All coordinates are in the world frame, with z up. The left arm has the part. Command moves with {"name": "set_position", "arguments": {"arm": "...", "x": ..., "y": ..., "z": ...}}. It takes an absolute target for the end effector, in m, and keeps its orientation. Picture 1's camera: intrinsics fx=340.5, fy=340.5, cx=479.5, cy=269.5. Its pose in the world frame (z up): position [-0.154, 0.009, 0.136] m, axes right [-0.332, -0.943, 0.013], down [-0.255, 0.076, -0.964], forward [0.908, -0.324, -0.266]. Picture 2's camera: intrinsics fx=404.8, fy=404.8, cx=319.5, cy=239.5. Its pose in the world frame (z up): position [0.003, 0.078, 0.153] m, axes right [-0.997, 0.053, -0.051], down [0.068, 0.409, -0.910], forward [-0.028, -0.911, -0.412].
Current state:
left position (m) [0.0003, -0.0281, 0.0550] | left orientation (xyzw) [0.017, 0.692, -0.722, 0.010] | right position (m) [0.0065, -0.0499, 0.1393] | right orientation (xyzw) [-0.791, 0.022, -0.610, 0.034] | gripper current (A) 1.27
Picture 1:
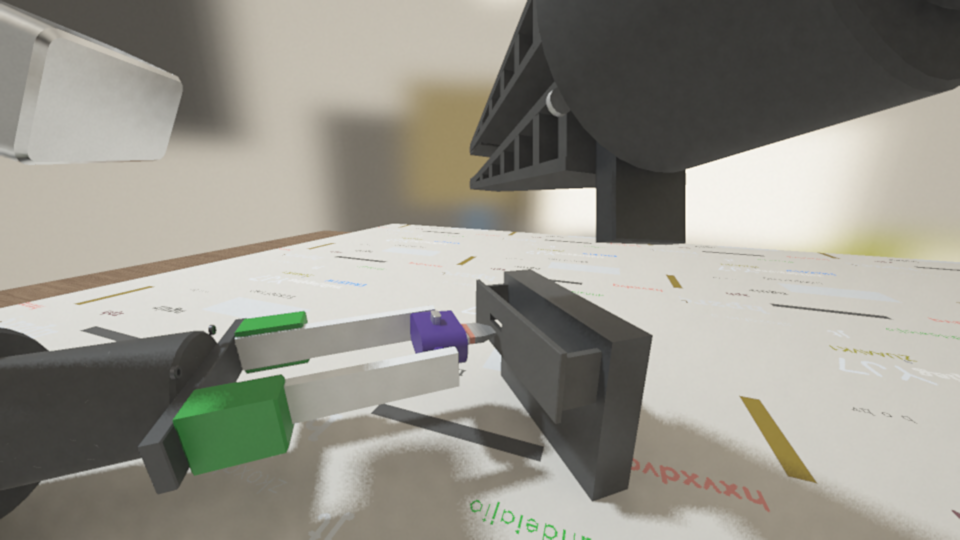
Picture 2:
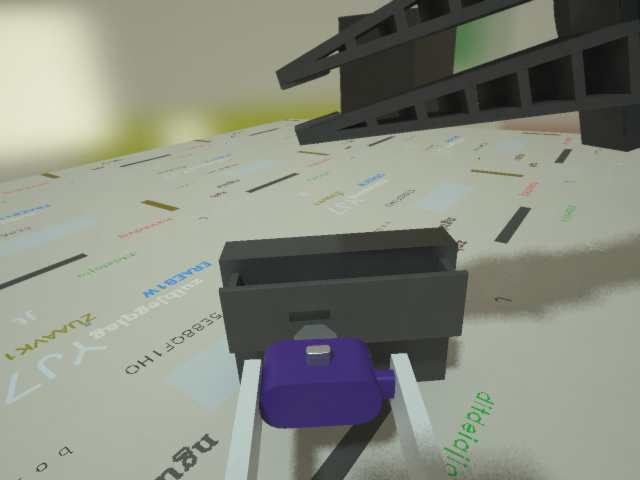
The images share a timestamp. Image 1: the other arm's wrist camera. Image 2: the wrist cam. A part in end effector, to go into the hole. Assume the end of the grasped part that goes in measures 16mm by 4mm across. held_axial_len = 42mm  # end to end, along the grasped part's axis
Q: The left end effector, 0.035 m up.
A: {"name": "set_position", "arguments": {"arm": "left", "x": 0.0003, "y": -0.0281, "z": 0.0900}}
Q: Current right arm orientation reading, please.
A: [-0.791, 0.022, -0.610, 0.034]
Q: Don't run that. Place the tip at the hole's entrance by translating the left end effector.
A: {"name": "set_position", "arguments": {"arm": "left", "x": 0.0018, "y": -0.0300, "z": 0.0591}}
